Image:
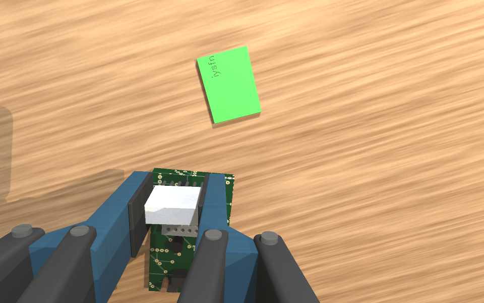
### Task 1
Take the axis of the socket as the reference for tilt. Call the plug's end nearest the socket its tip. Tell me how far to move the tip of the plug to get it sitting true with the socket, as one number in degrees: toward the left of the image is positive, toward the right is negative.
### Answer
2°

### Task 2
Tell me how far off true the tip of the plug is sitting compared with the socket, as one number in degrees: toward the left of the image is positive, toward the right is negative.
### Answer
-2°

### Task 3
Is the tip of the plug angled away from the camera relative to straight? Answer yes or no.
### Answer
no

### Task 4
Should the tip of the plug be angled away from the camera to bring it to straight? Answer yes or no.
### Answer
yes

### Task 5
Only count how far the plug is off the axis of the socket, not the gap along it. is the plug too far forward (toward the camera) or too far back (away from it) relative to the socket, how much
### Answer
too far forward, 23 mm

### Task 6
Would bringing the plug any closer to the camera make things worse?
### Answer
Yes

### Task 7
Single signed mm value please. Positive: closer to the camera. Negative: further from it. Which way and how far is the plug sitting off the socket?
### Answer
23

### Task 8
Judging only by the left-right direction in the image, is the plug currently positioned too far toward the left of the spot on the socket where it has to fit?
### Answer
Yes

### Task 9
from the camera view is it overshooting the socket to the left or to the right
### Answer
to the left

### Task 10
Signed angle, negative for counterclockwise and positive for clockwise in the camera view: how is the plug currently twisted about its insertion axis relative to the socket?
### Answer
-4°

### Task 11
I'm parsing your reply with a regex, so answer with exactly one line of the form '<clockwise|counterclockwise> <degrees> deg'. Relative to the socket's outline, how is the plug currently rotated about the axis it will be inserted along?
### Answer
counterclockwise 4 deg
